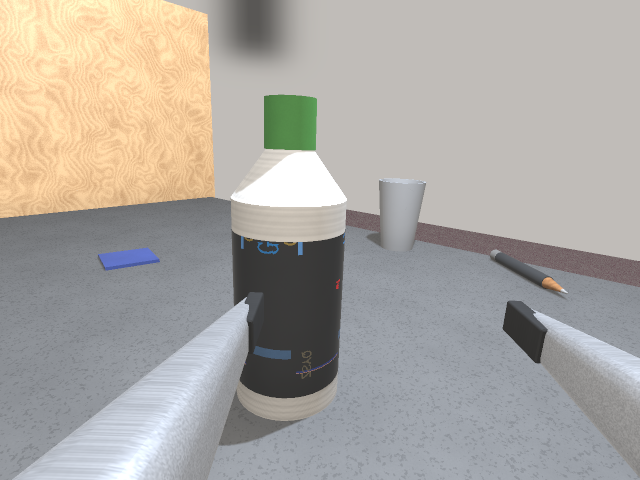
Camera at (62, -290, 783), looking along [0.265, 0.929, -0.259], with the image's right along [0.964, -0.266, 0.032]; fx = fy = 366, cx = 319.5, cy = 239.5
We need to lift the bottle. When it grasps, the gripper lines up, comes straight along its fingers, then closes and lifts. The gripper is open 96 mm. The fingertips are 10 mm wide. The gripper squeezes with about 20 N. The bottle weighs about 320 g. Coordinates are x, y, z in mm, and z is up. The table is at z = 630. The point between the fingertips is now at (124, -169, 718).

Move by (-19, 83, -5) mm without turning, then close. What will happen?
It's held firmly, and lifts cleanly.
